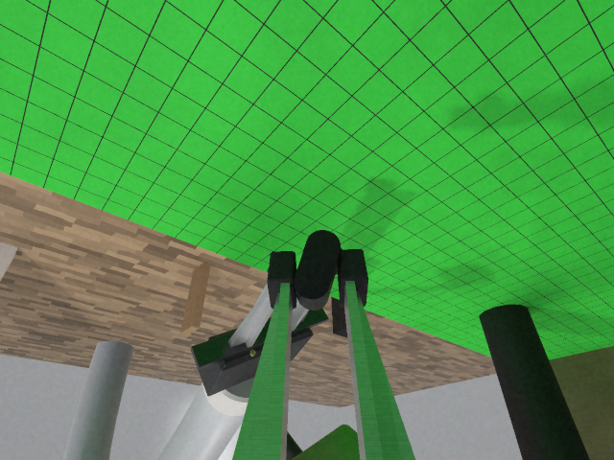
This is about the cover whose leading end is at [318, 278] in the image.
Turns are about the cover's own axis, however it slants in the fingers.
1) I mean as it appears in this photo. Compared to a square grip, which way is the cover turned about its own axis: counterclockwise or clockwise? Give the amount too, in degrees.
Clockwise, 18°

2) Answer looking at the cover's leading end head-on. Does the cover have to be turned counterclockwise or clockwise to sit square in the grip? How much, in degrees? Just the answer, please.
Clockwise, 18°

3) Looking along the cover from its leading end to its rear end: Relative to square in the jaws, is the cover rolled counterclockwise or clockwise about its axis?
Counterclockwise
